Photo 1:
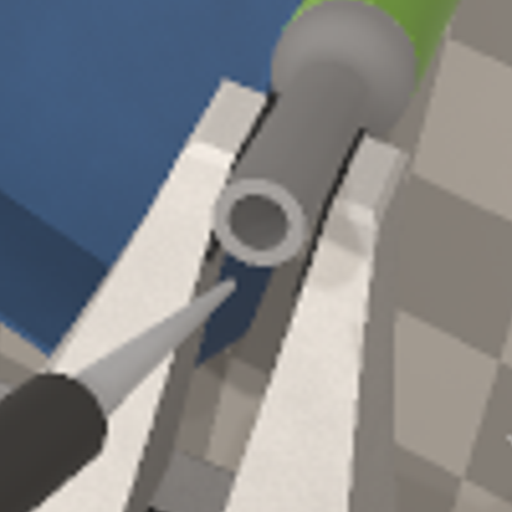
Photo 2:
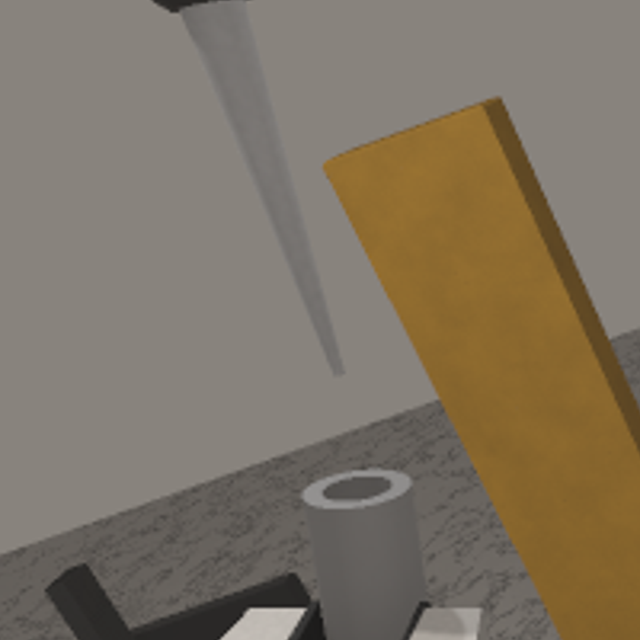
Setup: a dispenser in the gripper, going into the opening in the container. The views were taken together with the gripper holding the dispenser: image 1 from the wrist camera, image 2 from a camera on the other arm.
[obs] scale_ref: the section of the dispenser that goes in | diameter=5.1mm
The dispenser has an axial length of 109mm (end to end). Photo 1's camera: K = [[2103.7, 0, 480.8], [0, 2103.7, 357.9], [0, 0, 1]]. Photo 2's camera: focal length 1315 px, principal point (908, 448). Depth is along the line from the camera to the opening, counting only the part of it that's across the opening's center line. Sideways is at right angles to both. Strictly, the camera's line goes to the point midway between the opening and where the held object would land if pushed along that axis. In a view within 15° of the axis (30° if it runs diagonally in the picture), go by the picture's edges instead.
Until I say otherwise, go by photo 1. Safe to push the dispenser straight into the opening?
No. Tilt the dispenser's tail end 11° right, pivoting on its tip. Shift the dispenser 0.6 mm left and 1.0 mm closer to the camera. Then slide it straight in.
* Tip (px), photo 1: (230, 284)
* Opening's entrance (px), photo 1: (258, 222)
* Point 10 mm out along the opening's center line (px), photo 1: (233, 266)
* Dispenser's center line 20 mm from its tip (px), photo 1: (135, 360)
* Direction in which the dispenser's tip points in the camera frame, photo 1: [0.32, -0.37, 0.88]
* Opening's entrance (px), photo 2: (357, 488)
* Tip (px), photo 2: (339, 375)
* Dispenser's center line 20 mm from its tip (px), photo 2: (263, 153)
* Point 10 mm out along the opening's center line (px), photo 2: (341, 387)
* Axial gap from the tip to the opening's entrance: 11.5 mm
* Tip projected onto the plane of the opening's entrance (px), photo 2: (357, 492)
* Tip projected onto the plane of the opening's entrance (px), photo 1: (259, 233)
